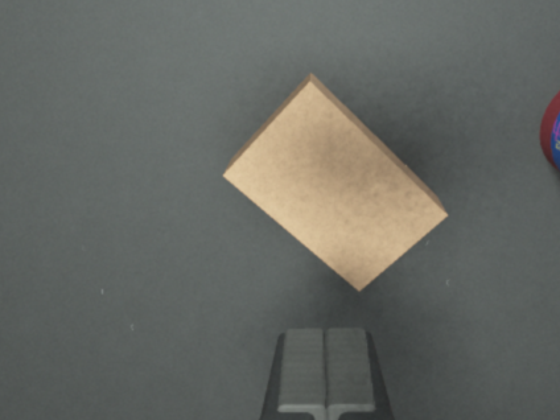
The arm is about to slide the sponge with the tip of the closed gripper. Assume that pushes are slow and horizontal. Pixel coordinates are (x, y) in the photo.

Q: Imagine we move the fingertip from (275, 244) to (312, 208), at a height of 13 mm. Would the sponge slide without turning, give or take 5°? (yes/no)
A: yes
